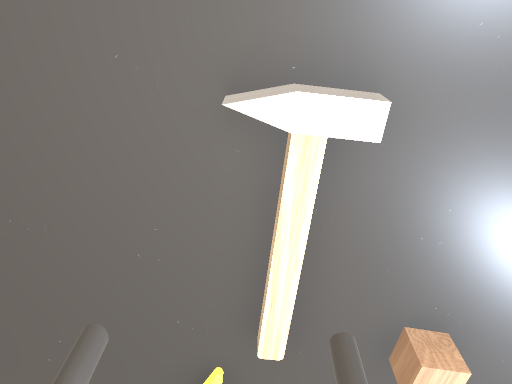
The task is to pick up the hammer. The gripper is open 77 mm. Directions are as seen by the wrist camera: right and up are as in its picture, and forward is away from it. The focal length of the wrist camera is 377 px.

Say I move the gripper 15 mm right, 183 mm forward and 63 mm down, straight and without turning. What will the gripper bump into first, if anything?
Nothing

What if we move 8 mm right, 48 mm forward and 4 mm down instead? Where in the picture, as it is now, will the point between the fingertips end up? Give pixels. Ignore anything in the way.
[246, 305]

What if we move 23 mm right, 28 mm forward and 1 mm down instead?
[279, 313]

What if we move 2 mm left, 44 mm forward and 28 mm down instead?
[223, 358]

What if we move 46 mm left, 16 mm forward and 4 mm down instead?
[106, 330]

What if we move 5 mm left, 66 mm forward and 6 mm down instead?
[222, 300]

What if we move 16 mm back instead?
[214, 355]

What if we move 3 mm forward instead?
[220, 332]
